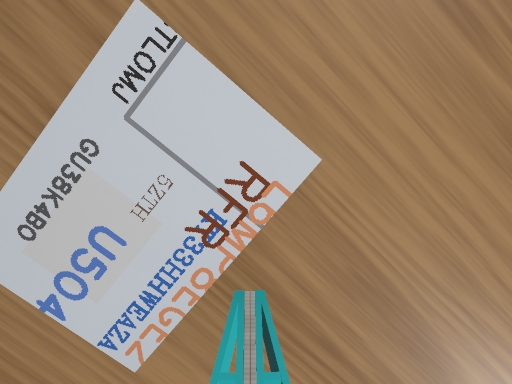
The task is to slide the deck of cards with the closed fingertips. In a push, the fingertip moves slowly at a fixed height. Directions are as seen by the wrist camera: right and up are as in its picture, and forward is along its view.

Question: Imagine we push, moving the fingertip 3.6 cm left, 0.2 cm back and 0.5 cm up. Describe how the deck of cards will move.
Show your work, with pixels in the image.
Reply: The push goes from (249, 302) to (152, 290).
In the image, it goes mostly left.
The center of mass is at (145, 200).
The push's line passes below the center of mass.
Pushing left, below the center of mass, turns it clockwise.
Answer: It slides, and turns clockwise by about 20° (seen from above).

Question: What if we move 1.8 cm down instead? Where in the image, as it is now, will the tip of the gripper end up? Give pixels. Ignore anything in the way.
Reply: (249, 351)

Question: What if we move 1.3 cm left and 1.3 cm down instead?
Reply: (215, 338)

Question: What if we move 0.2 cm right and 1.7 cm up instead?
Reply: (254, 256)
